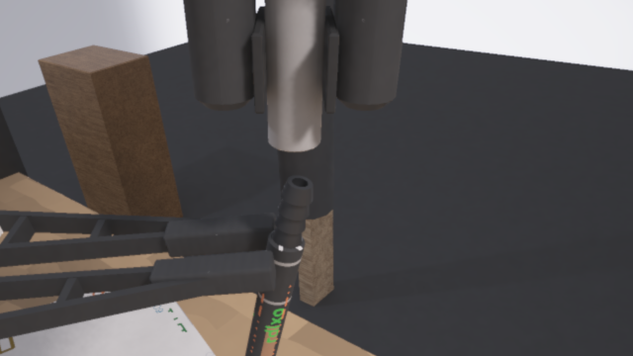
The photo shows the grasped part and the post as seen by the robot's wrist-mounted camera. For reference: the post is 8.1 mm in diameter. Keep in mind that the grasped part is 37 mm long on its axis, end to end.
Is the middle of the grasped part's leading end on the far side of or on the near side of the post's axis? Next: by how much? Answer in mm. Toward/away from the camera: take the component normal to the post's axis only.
near side, 5.4 mm
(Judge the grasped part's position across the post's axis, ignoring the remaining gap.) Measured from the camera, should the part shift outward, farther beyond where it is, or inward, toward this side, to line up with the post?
Outward
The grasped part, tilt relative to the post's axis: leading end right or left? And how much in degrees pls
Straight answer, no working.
right, 11°
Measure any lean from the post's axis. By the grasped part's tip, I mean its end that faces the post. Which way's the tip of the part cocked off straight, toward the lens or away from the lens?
Toward
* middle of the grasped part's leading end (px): [294, 141]
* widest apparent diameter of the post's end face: 26 px
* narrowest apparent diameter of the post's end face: 13 px
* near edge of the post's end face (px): [298, 189]
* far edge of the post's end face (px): [301, 176]
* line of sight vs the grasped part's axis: 66°
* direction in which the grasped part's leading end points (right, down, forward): [0.00, 0.79, 0.62]
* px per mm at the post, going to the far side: 2.1
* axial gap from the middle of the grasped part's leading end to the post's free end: 12.9 mm
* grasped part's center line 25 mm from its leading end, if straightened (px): [319, 20]
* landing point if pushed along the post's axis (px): [284, 190]
